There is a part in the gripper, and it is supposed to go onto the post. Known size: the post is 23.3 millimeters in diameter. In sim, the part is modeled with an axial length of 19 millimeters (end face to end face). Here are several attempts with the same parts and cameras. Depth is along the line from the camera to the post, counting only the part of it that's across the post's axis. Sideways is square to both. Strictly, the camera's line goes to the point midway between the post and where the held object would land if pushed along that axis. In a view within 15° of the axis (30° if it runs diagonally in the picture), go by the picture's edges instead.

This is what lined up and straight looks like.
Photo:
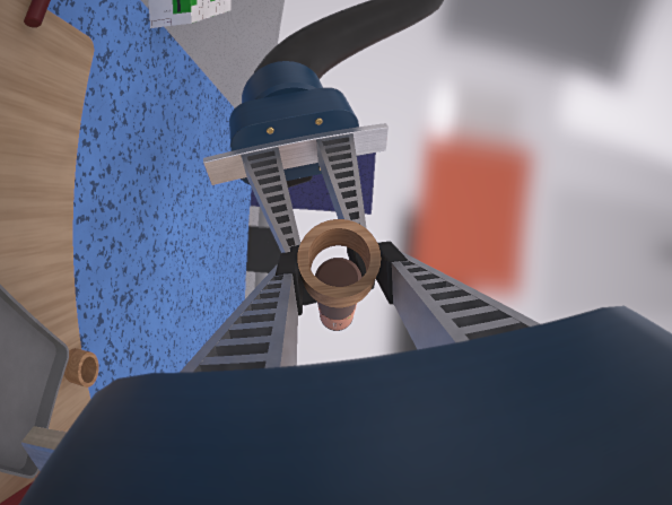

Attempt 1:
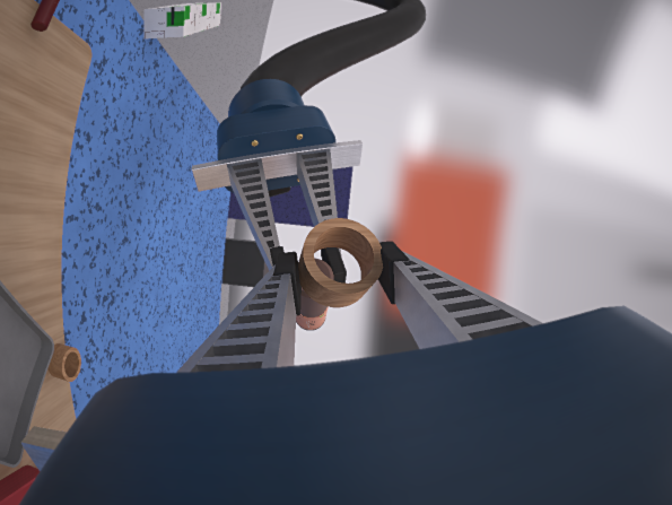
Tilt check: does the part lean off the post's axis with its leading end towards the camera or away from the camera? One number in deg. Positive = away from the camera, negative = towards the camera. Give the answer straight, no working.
-3
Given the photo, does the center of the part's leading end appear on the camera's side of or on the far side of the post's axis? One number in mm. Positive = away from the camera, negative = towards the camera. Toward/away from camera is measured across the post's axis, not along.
-7
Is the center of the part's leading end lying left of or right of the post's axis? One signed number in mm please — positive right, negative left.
10
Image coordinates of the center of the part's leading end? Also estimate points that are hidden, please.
(334, 272)
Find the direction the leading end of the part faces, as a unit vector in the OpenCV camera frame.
[-0.22, 0.44, 0.87]

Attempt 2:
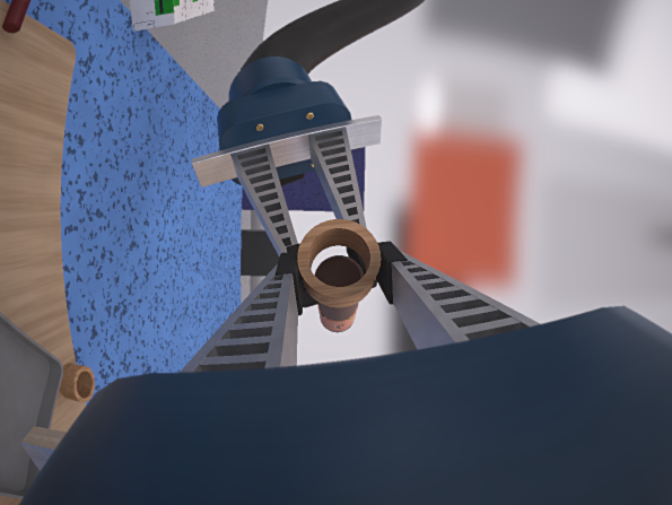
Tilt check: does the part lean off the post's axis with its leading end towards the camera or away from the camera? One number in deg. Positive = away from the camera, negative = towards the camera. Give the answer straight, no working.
0
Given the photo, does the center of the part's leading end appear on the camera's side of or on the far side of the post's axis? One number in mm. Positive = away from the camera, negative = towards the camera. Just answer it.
2
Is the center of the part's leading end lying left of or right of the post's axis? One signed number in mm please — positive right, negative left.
-1
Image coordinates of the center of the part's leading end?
(338, 271)
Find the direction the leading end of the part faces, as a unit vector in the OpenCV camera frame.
[-0.02, 0.37, 0.93]

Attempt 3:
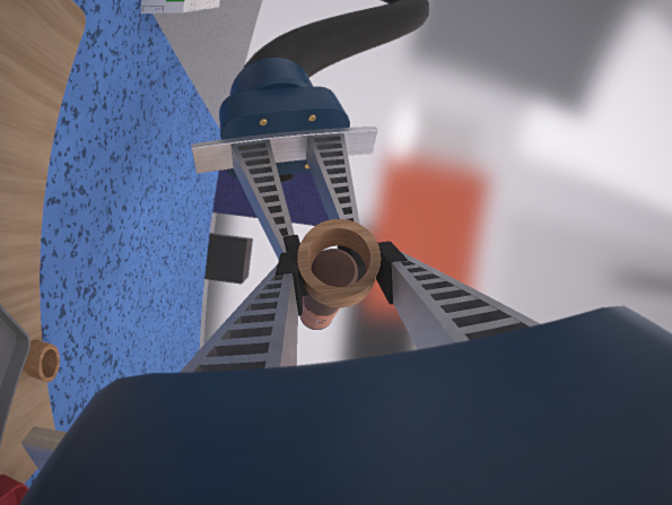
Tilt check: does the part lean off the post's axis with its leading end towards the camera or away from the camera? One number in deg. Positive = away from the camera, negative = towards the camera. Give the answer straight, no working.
5
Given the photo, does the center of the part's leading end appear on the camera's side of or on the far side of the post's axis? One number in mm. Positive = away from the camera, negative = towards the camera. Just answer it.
-3
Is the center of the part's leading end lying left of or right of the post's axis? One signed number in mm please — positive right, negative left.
2
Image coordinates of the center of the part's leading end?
(338, 271)
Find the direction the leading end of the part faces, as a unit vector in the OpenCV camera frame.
[-0.02, 0.37, 0.93]

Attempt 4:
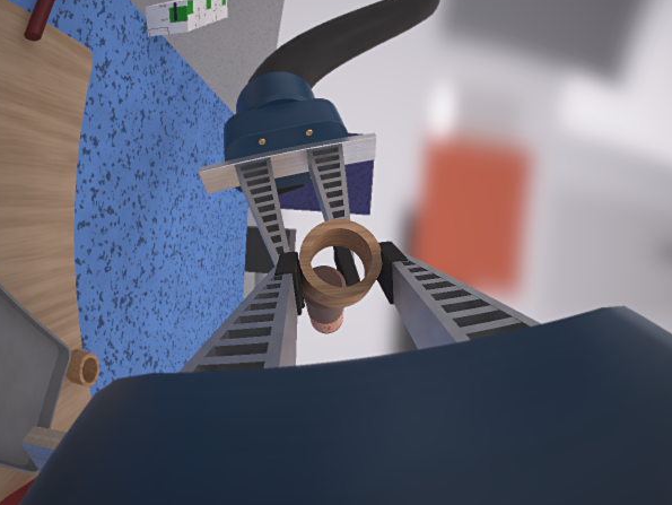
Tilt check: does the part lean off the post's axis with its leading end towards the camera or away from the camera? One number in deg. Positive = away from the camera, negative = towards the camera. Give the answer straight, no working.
0
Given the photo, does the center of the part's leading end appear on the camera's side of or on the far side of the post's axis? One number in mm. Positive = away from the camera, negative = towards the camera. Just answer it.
0
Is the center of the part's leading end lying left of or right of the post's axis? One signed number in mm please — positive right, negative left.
7
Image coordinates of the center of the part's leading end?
(337, 271)
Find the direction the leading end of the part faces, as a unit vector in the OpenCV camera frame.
[-0.10, 0.37, 0.92]

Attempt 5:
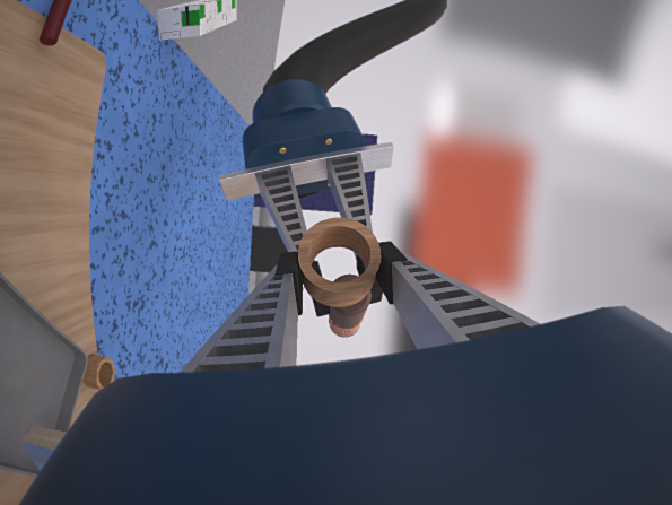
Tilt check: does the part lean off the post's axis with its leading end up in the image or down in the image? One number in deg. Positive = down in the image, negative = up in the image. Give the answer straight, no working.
5
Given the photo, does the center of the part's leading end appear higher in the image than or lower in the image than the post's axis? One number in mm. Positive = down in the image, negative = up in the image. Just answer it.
-2
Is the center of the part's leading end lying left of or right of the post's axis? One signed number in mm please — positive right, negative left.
-7
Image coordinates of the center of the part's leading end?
(338, 271)
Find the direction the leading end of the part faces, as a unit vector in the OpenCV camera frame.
[-0.04, 0.45, 0.89]

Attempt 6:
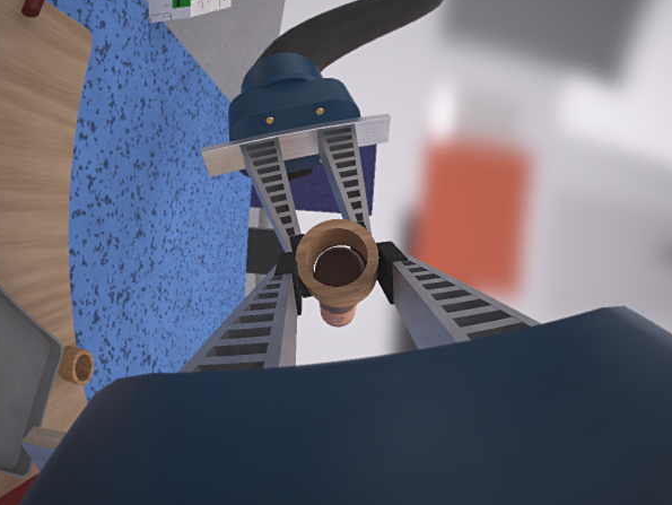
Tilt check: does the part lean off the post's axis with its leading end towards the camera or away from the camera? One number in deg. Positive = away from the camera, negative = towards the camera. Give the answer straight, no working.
1
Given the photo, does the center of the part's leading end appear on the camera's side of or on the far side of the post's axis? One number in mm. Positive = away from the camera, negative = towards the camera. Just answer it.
-2
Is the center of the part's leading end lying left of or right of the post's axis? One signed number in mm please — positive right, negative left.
0
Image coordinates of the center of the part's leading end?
(340, 271)
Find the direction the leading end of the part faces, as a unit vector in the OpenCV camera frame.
[0.09, 0.37, 0.93]
